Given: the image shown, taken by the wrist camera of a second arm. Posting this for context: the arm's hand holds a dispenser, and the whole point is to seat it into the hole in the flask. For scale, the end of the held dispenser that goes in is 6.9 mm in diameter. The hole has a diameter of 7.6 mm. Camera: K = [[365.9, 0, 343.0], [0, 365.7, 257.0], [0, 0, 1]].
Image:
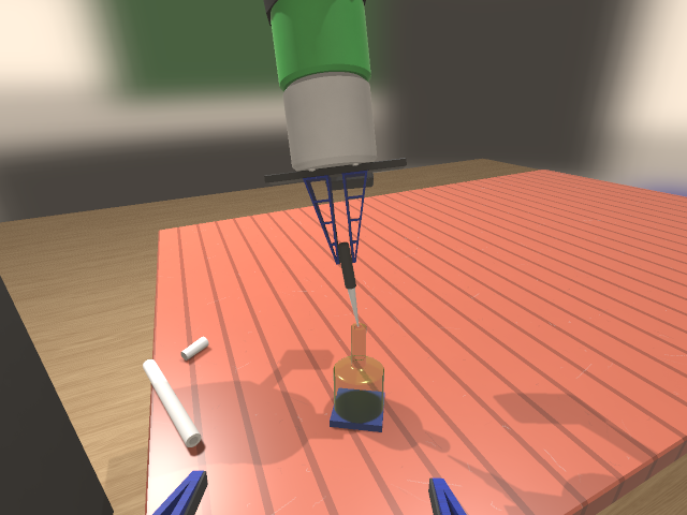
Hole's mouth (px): (358, 326)
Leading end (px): (358, 326)
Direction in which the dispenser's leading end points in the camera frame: [0.18, 0.94, 0.29]
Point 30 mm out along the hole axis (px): (358, 295)
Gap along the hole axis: 3.8 mm
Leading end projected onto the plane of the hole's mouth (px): (358, 330)
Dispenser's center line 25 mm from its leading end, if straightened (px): (358, 300)
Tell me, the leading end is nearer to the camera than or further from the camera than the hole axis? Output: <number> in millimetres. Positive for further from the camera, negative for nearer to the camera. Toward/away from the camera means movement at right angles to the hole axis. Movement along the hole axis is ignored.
-7.6
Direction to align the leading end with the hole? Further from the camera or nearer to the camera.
Further
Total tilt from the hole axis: 9 deg
